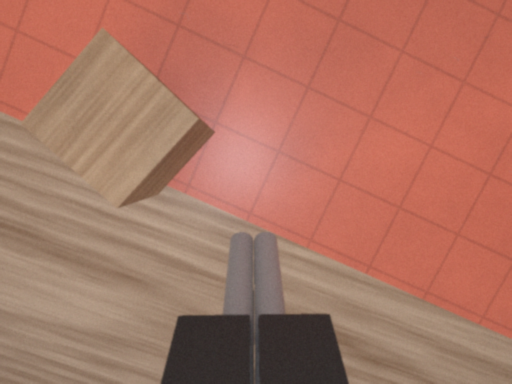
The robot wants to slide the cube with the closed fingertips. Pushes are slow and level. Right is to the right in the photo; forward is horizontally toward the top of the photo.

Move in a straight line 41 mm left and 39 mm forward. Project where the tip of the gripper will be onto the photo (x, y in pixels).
(152, 152)

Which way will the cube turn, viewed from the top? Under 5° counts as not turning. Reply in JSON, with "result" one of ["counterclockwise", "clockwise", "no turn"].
{"result": "no turn"}
